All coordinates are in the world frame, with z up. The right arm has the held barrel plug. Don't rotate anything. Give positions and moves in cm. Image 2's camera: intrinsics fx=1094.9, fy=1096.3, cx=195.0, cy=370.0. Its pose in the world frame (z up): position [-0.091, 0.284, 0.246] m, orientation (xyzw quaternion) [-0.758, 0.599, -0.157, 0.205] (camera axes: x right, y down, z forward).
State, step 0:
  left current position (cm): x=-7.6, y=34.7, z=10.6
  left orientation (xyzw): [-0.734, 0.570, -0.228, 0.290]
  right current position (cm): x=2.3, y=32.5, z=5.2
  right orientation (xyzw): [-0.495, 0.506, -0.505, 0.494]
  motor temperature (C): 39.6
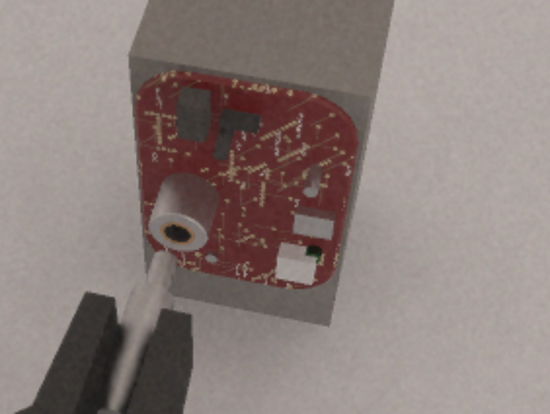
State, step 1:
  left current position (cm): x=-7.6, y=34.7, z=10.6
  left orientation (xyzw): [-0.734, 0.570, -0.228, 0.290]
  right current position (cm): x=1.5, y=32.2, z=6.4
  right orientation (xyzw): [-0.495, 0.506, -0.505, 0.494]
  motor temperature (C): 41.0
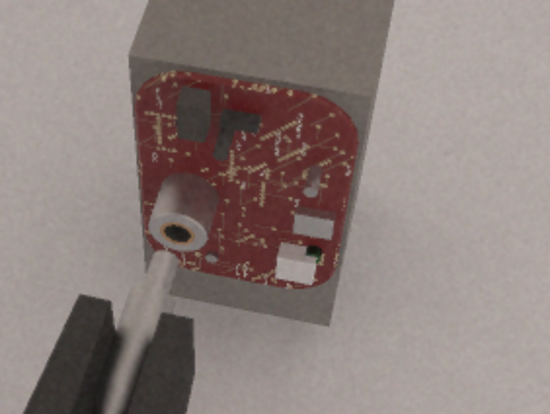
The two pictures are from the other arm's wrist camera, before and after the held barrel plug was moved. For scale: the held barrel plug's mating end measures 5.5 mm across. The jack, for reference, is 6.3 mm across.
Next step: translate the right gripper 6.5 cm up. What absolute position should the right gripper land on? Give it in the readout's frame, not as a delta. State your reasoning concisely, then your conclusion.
Now at x=1.5, y=32.2, z=6.4
Move by x=0.0, y=0.0, z=6.5
x: 1.5 + 0.0 = 1.5
y: 32.2 + 0.0 = 32.2
z: 6.4 + 6.5 = 12.9
Final answer: x=1.5, y=32.2, z=12.9
